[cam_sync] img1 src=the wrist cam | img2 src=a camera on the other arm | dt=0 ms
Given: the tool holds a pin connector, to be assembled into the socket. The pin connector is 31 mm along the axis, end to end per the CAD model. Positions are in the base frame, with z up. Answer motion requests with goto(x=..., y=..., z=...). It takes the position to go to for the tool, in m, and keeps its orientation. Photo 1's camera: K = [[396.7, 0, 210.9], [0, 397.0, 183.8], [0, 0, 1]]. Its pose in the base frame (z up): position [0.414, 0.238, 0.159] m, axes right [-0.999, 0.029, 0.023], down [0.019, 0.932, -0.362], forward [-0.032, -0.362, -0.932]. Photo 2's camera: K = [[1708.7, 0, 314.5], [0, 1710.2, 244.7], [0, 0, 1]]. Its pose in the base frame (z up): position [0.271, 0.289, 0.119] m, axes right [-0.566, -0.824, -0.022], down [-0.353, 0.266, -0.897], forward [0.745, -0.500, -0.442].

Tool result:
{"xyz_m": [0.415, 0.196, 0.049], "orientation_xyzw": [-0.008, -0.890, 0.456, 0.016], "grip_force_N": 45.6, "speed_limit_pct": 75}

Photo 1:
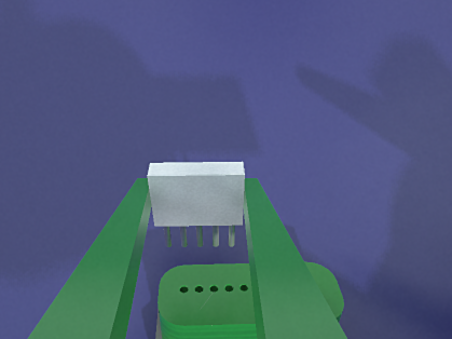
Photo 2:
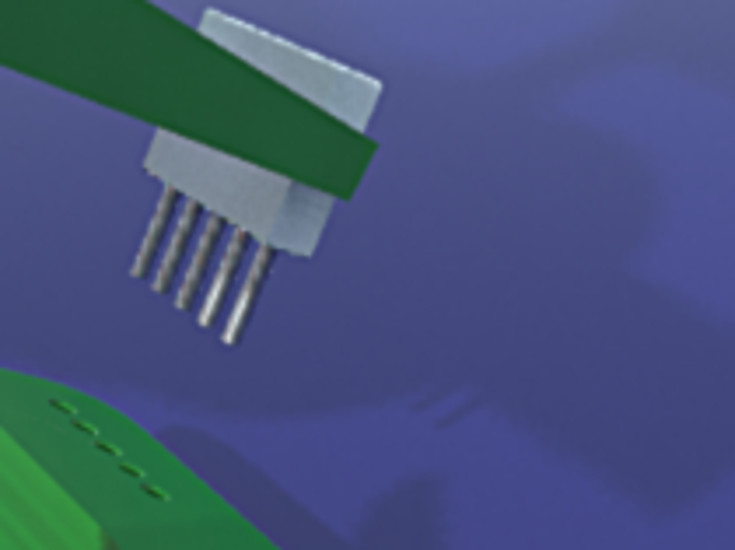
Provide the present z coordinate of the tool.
0.049

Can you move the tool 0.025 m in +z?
goto(x=0.415, y=0.196, z=0.074)
